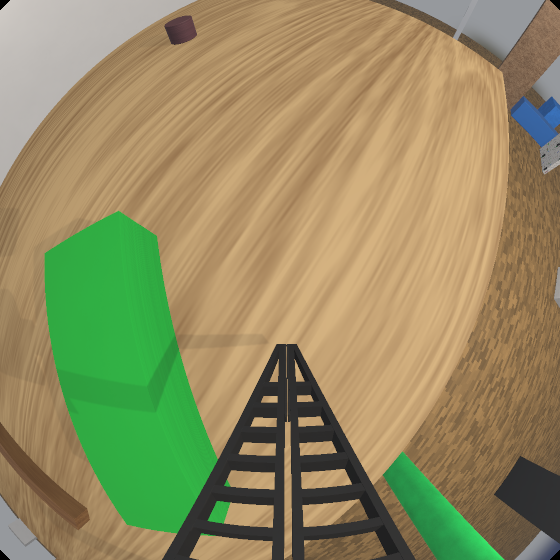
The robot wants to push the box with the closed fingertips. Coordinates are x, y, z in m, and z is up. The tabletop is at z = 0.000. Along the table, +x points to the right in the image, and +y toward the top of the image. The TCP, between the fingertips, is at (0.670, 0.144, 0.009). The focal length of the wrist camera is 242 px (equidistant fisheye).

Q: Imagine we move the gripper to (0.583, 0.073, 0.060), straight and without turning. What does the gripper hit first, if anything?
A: The box

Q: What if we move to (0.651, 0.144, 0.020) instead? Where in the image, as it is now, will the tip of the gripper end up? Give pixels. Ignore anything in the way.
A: (244, 350)

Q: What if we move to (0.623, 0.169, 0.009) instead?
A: (194, 295)

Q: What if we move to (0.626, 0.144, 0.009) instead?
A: (199, 345)
